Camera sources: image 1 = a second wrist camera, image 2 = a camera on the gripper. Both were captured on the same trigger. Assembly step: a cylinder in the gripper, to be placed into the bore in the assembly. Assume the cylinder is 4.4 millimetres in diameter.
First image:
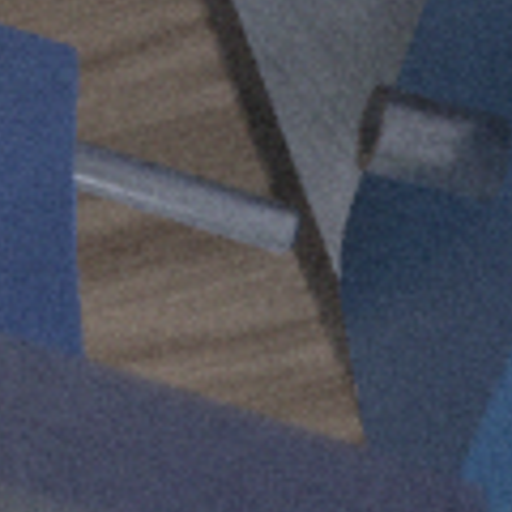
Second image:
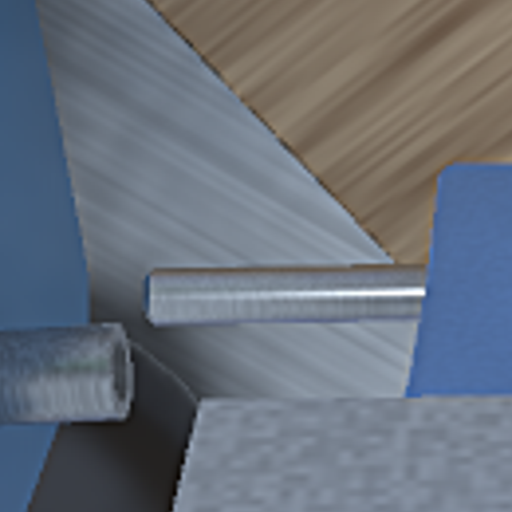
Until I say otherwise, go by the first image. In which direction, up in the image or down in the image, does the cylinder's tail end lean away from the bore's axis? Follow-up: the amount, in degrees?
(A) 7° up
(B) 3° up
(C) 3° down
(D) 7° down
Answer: B
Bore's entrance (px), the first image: (371, 127)
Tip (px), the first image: (294, 232)
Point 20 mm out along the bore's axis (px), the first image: (155, 71)
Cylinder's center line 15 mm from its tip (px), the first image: (133, 181)
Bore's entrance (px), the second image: (120, 371)
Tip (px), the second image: (147, 296)
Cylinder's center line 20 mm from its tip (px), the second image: (404, 292)
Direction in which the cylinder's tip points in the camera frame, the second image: [-1.00, 0.02, 0.02]
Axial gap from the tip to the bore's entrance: 4.6 mm
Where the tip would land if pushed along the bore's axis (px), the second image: (88, 300)
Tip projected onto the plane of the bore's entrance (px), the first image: (344, 245)
